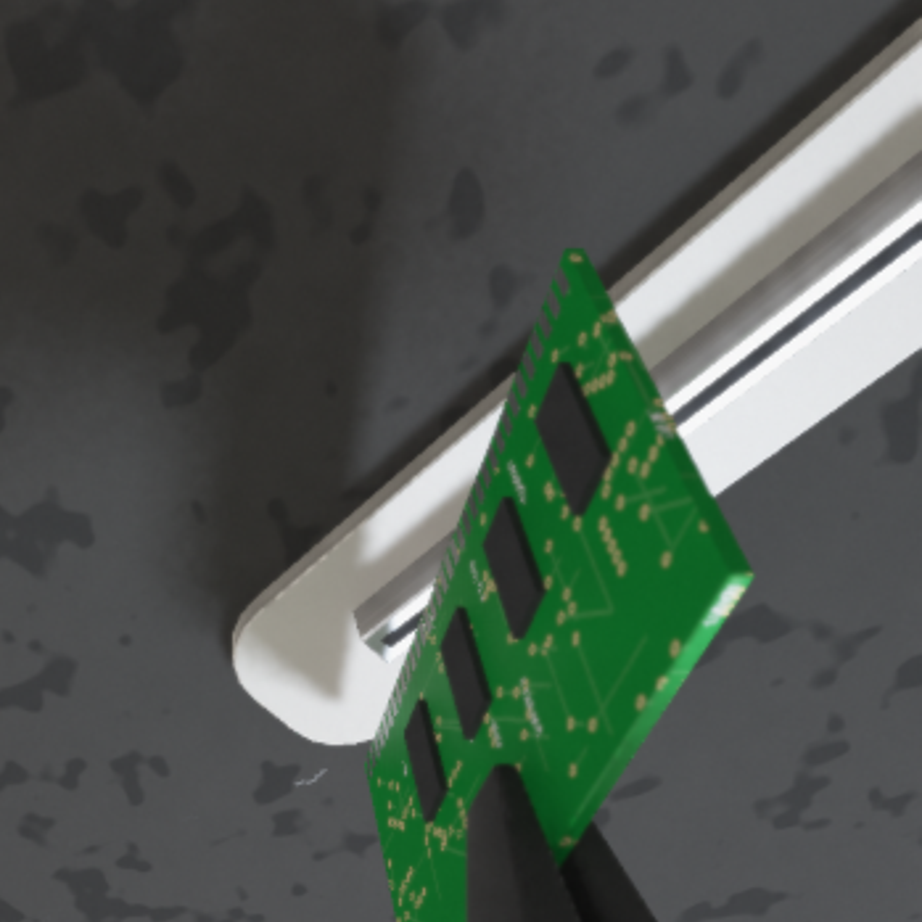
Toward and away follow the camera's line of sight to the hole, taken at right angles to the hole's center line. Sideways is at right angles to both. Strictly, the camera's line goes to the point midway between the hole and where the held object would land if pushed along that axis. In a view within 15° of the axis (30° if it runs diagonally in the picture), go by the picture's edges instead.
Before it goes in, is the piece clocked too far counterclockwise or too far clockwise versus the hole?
counterclockwise

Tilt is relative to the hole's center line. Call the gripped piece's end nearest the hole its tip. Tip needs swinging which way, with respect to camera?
Away from the camera.

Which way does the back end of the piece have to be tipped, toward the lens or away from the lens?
Toward the lens

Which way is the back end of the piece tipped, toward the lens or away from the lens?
Away from the lens

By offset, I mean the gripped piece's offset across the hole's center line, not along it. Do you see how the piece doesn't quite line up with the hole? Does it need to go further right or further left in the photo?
It needs to go further right.

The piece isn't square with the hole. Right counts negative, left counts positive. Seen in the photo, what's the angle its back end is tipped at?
4.6°

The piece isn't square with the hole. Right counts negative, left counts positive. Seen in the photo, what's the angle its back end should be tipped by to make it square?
-4.6°
